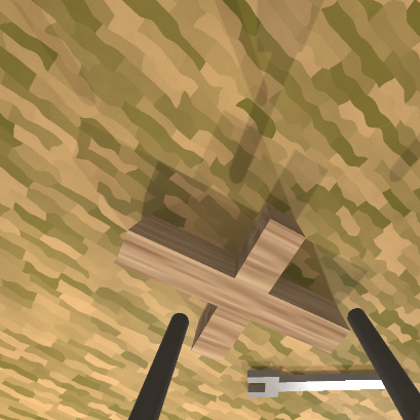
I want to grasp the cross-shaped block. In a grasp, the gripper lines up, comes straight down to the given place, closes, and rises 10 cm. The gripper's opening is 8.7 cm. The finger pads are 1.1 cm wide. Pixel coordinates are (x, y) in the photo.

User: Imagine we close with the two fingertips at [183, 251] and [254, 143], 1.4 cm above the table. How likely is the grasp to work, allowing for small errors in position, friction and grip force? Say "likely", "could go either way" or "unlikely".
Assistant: unlikely
